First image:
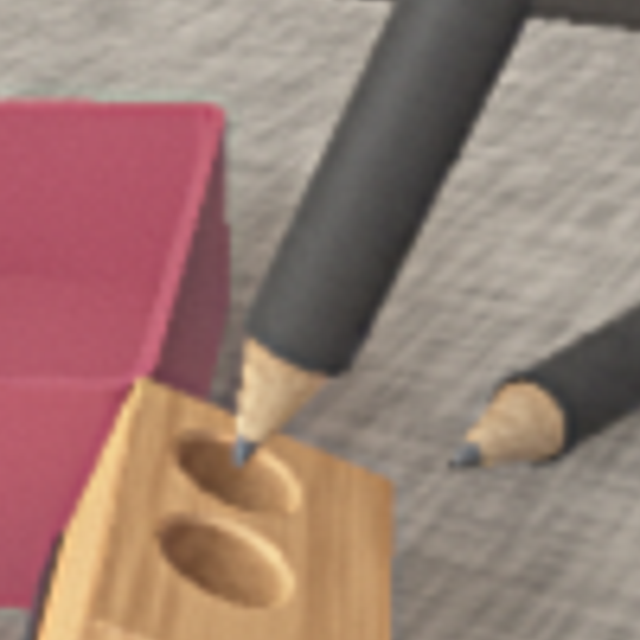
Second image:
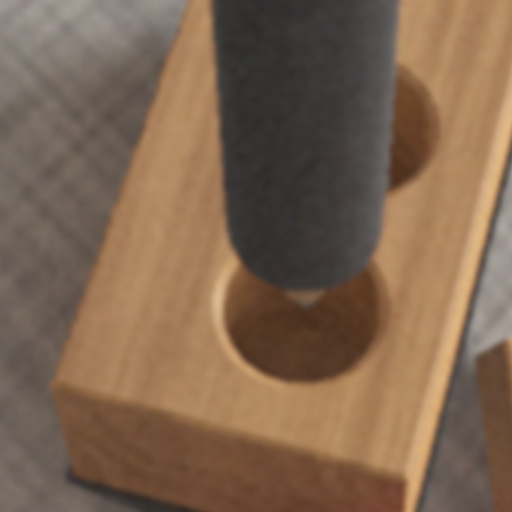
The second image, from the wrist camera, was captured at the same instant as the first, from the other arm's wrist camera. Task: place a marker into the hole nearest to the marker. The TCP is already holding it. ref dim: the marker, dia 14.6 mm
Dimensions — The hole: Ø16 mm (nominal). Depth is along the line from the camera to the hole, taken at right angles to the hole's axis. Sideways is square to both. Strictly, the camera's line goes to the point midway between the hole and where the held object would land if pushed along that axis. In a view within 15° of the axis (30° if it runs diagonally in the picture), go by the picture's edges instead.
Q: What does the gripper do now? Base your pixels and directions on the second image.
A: It's lined up and straight, so slide it straight in.
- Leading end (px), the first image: [238, 462]
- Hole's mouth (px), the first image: [236, 471]
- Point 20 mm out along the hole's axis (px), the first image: [300, 342]
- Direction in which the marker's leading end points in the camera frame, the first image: [-0.33, 0.83, 0.45]
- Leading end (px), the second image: [304, 300]
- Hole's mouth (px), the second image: [301, 305]
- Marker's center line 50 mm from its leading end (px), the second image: [305, 51]
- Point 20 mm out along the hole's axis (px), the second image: [301, 219]
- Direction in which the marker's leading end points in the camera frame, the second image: [0.00, 0.51, 0.86]
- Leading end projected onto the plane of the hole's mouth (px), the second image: [304, 305]
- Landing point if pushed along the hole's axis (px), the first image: [234, 471]

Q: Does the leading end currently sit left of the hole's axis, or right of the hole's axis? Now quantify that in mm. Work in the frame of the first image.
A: Left, 0.2 mm
